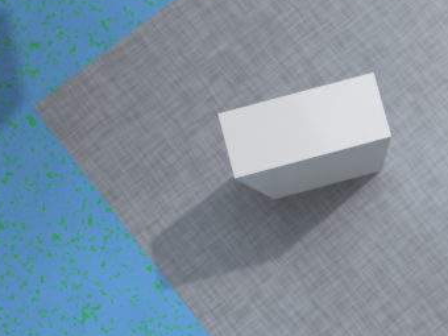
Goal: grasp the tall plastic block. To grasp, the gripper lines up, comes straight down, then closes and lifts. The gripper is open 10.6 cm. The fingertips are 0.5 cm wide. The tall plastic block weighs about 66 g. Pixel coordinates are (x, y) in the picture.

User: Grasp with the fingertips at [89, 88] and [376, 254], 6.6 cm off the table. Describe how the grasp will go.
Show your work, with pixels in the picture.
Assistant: Way in: clear.
The fingers overlap it by 0.2 cm from their tips.
They only catch its edge, so the first finger pushes it aside.
Answer: A finger catches its edge, and pushes it aside.
